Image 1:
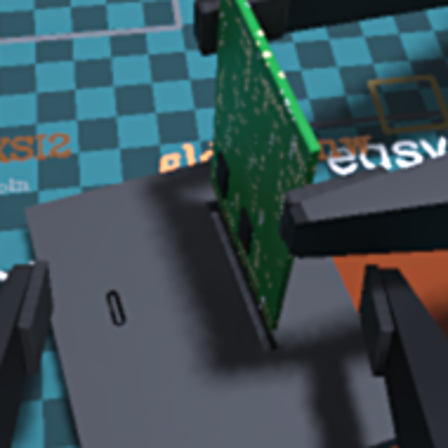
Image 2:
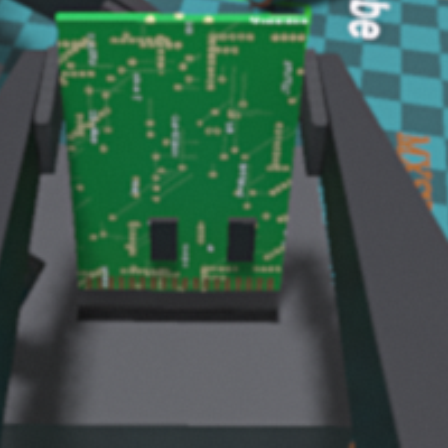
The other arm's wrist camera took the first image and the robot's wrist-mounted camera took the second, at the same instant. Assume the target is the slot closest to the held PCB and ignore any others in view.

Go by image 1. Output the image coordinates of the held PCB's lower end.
(241, 253)
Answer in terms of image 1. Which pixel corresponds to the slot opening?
(240, 270)
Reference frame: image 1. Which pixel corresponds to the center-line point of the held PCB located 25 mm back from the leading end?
(249, 193)
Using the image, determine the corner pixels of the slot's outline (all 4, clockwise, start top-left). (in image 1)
(207, 201), (218, 198), (278, 348), (265, 352)
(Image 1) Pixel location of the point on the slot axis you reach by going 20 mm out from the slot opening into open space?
(246, 227)
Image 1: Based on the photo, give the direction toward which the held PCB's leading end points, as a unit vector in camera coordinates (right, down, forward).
[-0.03, 0.58, 0.82]
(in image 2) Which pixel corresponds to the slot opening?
(177, 314)
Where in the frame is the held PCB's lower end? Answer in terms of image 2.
(179, 286)
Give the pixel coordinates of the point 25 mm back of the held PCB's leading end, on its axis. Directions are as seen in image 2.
(180, 198)
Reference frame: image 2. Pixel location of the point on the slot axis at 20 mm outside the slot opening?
(178, 249)
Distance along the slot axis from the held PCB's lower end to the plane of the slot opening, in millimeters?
8.5 mm
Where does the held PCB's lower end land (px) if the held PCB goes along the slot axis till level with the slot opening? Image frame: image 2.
(179, 313)
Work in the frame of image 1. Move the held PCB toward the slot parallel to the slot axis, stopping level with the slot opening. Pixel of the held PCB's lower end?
(239, 270)
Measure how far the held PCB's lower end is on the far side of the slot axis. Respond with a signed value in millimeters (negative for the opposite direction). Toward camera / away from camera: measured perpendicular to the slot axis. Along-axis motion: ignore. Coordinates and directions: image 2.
0.2
